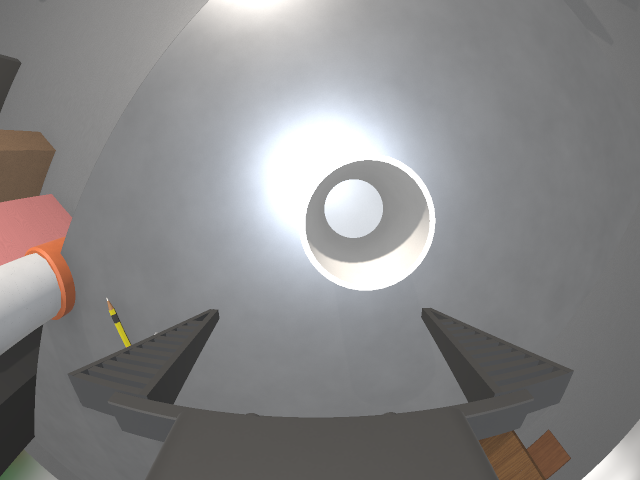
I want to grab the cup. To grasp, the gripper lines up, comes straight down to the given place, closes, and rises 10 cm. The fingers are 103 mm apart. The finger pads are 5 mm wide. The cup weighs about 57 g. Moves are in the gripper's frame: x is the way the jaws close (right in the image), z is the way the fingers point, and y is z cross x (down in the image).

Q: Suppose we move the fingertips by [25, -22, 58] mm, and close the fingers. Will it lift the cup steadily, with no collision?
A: Yes.
